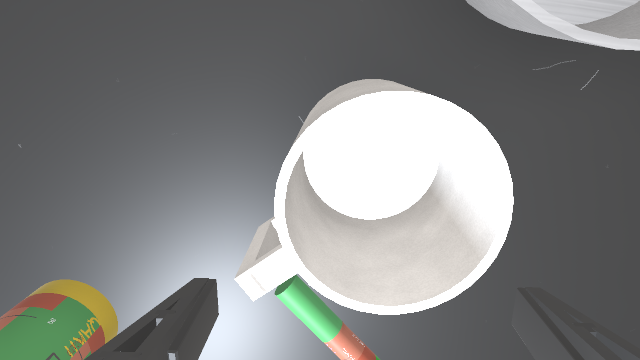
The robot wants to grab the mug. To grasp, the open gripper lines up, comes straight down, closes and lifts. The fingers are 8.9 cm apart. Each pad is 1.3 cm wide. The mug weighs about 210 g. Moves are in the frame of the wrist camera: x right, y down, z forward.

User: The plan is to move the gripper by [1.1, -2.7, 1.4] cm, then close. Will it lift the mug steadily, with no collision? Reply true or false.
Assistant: true
